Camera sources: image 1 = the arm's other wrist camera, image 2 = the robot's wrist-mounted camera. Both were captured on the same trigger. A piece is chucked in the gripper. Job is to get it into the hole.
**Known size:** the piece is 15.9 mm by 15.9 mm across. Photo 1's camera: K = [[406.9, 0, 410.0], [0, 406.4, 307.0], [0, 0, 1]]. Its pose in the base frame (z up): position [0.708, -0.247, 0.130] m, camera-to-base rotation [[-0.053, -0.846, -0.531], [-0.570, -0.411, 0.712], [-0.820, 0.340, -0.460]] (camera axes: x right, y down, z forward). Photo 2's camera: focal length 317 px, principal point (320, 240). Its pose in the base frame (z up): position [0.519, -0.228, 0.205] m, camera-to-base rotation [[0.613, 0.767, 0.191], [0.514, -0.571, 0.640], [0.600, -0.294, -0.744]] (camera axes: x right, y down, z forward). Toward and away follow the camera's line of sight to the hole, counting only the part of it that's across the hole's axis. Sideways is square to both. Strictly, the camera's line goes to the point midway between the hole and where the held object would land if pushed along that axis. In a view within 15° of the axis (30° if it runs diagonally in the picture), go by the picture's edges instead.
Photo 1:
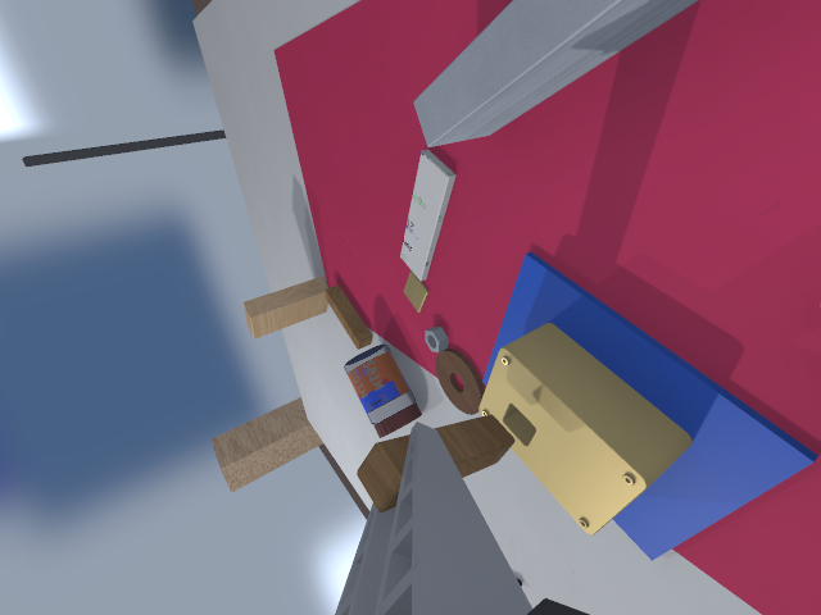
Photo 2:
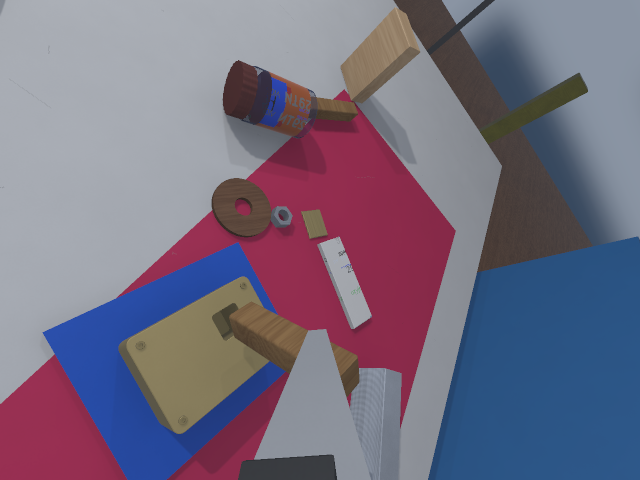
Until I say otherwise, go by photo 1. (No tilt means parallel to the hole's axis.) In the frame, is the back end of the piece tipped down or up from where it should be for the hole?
up

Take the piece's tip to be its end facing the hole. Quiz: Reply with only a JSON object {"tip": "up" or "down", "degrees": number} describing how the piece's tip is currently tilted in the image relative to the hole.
{"tip": "down", "degrees": 8}

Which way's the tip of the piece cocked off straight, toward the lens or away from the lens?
Away
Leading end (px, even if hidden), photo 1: (494, 438)
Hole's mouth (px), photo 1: (518, 425)
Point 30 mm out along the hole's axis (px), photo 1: (470, 457)
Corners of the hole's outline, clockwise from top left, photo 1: (510, 402), (537, 429), (526, 447), (502, 421)
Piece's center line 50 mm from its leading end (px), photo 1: (422, 462)
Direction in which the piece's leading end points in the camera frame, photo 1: [0.66, 0.07, 0.75]
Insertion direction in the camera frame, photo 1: [0.82, -0.34, 0.46]
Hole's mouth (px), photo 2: (230, 321)
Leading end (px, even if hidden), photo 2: (242, 319)
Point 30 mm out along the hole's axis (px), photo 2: (252, 315)
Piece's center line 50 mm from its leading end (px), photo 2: (309, 357)
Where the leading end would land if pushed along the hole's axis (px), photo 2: (232, 321)
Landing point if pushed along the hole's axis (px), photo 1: (517, 422)
